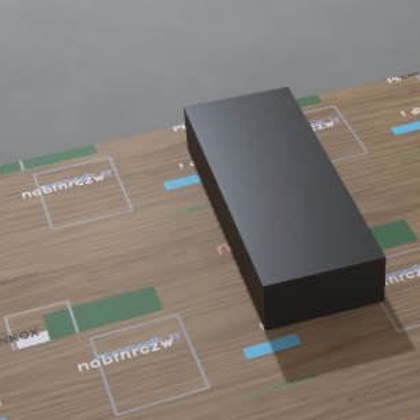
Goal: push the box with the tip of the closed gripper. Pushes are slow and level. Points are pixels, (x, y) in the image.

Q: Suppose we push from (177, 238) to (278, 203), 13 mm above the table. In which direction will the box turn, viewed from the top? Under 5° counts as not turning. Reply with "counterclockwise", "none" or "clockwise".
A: none
